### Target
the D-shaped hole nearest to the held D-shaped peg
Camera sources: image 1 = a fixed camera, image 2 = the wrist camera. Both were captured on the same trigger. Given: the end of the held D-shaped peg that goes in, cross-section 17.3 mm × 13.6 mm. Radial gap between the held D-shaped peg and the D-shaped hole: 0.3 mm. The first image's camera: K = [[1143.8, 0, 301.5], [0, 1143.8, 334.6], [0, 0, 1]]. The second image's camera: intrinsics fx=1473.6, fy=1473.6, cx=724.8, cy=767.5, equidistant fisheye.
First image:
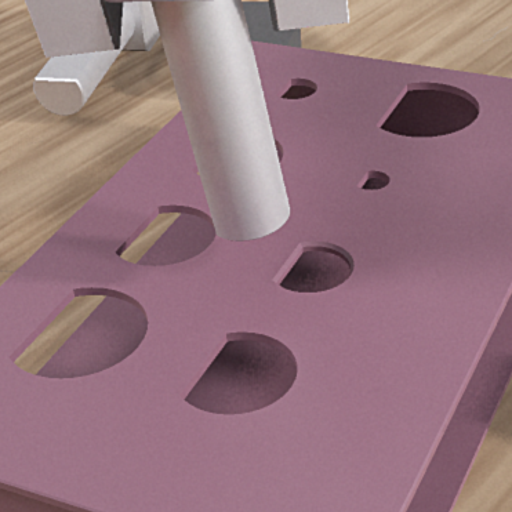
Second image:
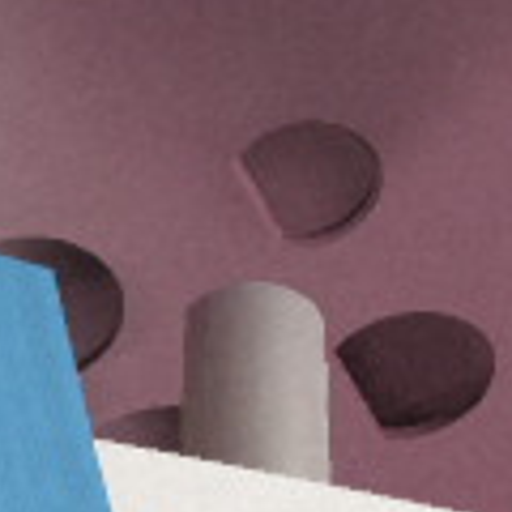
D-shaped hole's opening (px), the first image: [310, 266]
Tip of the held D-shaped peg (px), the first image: [251, 219]
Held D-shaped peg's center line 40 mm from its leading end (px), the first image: [207, 48]
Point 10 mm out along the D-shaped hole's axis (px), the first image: [308, 229]
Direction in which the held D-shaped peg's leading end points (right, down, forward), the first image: [0.19, 0.77, 0.61]
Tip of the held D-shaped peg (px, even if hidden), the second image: [250, 330]
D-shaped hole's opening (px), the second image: [302, 188]
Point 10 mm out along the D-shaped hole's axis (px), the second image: [312, 240]
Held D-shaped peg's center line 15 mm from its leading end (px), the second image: [250, 430]
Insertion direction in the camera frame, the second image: [-0.30, -0.85, 0.43]
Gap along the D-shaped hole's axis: 13.8 mm
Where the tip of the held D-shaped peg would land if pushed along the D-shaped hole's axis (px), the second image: [239, 254]
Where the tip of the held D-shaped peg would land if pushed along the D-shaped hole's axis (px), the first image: [256, 271]

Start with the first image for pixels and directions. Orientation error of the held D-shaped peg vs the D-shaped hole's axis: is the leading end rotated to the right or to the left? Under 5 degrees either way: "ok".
Right

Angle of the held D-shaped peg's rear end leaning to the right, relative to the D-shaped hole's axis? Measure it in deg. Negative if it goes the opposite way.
-7

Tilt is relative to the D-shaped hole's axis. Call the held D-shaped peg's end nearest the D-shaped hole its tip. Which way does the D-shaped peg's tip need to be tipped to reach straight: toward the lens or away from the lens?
Away from the lens, by 2°.

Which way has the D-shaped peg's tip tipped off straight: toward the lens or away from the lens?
Toward the lens, by 2°.

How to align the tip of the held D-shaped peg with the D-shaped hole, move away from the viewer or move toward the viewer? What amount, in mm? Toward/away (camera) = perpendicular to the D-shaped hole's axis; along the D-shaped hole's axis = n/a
Away, 0.1 mm
